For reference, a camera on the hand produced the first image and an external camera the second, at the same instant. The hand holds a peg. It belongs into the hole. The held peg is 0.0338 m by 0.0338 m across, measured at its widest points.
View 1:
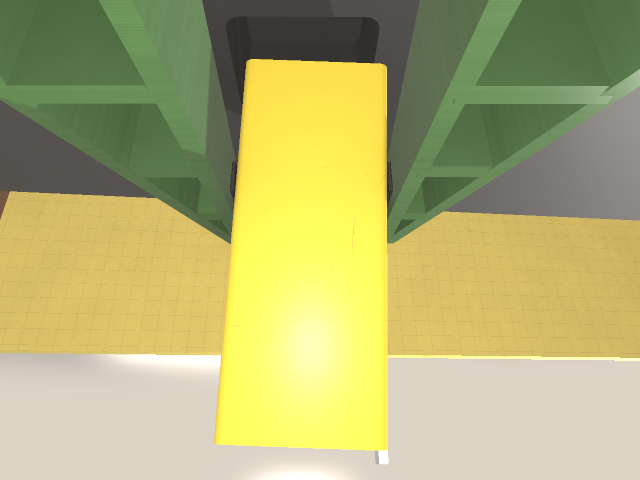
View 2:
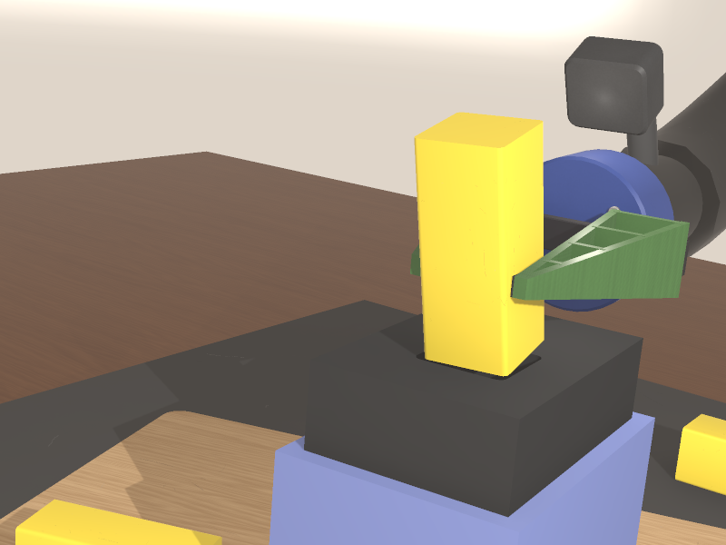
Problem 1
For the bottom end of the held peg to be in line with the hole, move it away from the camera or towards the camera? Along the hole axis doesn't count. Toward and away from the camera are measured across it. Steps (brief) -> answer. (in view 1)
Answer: View 1: leading end at [316, 100], hole at [303, 76]
View 2: leading end at [484, 348], hole at [479, 357]
Let g be the gap along the axis, d the offset away from view 1's camera, and s the offset to the right in view 1
s ≈ 3.4 mm
In view 1 it looks 5.9 mm out along the axis: 0.7 g + 0.71 d - 0.01 s = 5.9
In view 2 it looks 3.5 mm out along the axis: 0.95 g - 0.28 d - 0.13 s = 3.5
Solving: g = 5.1 mm, d = 3.3 mm
=> towards

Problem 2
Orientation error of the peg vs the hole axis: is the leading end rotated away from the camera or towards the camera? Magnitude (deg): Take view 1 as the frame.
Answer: 11° towards

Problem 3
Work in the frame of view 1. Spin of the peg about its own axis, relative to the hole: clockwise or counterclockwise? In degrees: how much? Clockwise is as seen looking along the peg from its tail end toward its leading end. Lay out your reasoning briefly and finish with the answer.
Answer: Across its leading end, its midline runs from [254, 97] to [378, 102]
Matched to the hole, that would run from [254, 97] to [378, 102]
So it's rolled about 0°
=> 0°

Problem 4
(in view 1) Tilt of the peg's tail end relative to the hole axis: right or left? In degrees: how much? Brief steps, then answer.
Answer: Leading end at [316, 100]
50 mm back along its center line: [308, 282]
If it were straight, that would be at [317, 271]
The difference has a component of 8.8 px left
At about 4.26 px/mm, that's 8.8 / 4.26 = 2.1 mm
Its tail end leans asin(2.1 / 50) = 2° that way, so its leading end points right
=> 2° left
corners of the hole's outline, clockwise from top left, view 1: [223, 16], [381, 17], [364, 122], [244, 121]
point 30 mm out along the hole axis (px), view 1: [303, 169]
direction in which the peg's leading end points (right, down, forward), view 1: [0.04, -0.97, 0.24]
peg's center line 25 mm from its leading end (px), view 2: [483, 286]
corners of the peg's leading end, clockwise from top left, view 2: [422, 358], [465, 322], [545, 338], [506, 377]
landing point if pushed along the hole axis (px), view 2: [483, 361]
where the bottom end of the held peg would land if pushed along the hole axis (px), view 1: [316, 85]
